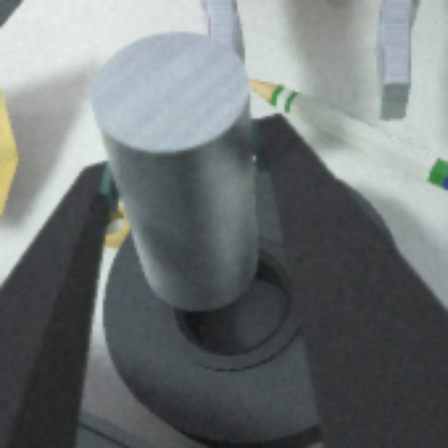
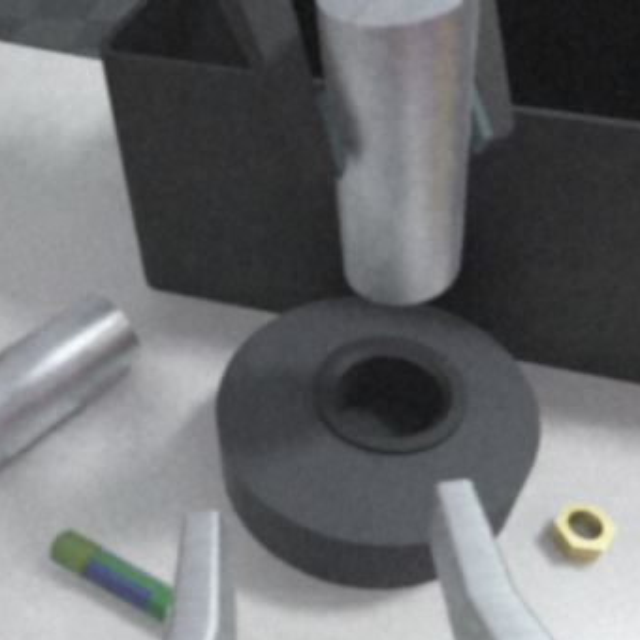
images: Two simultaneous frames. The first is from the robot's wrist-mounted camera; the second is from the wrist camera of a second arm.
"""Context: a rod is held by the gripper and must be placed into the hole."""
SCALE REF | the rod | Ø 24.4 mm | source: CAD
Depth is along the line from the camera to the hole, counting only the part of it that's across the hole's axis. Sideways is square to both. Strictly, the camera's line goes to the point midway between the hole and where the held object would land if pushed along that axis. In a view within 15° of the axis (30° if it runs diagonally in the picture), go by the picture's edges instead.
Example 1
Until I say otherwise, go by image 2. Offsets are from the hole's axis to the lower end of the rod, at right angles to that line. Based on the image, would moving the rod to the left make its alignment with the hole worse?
Yes
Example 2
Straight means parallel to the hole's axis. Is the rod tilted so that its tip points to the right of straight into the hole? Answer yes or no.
yes
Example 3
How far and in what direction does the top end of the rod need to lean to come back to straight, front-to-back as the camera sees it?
6° away from the camera
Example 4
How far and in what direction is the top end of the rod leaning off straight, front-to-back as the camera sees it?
6° toward the camera
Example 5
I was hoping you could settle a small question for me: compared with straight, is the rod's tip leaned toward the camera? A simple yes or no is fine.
No
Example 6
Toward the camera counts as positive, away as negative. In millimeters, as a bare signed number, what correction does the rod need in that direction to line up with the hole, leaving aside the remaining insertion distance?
4.2
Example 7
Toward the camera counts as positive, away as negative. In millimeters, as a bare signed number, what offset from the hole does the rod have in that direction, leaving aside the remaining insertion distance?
-4.2
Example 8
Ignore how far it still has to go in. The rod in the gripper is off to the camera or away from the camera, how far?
Away from the camera, 4.2 mm.
